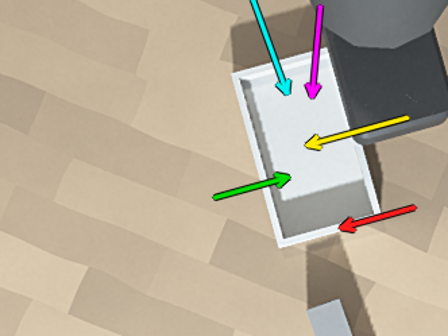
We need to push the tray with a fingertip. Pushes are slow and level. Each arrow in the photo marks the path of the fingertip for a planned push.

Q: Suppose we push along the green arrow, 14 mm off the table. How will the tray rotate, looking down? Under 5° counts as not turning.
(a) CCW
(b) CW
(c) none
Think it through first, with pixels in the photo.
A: The push goes from [215, 197] to [287, 177].
In the photo, it goes mostly right.
The center of mass is at [306, 148].
The push's line passes below the center of mass.
Pushing right, below the center of mass, turns it counterclockwise.
Answer: a
